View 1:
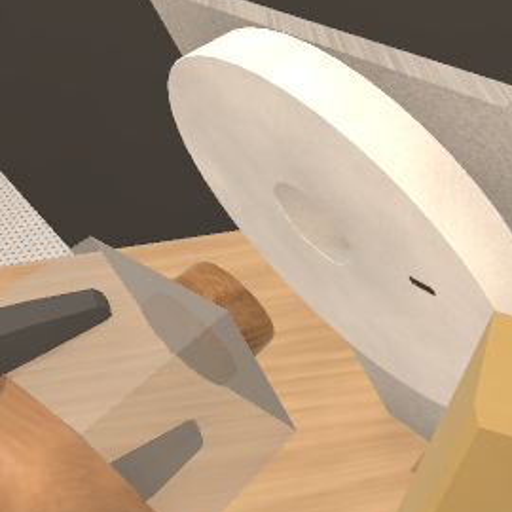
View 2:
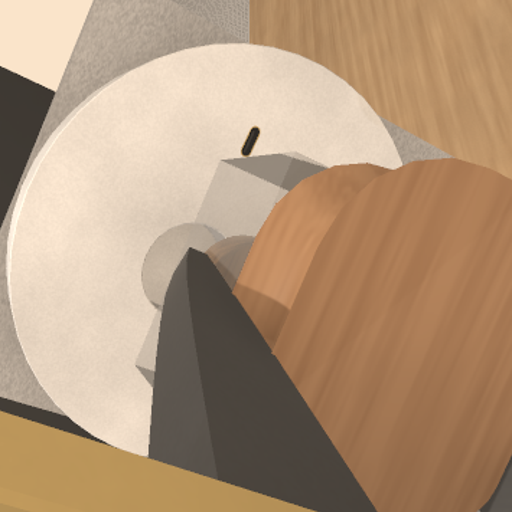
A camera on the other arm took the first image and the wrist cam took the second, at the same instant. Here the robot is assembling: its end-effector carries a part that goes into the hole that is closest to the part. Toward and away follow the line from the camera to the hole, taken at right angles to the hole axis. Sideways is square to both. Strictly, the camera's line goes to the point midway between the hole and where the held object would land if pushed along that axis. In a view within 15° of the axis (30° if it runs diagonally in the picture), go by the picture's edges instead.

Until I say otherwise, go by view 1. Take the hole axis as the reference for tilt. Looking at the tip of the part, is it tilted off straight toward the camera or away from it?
Away
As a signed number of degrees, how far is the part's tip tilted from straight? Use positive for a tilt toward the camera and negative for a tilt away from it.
-6°
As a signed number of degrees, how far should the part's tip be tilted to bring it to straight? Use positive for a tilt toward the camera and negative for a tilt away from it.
+6°
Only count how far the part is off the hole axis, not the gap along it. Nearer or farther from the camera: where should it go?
farther
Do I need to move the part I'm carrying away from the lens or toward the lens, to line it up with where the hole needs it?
I need to move it away from the lens.
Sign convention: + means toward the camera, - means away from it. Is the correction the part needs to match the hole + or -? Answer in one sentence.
The correction is -.
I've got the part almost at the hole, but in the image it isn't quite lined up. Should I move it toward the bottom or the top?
top
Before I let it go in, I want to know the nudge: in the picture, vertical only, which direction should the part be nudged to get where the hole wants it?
Up
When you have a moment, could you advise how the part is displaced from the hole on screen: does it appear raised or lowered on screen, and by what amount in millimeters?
Lowered, 2.2 mm
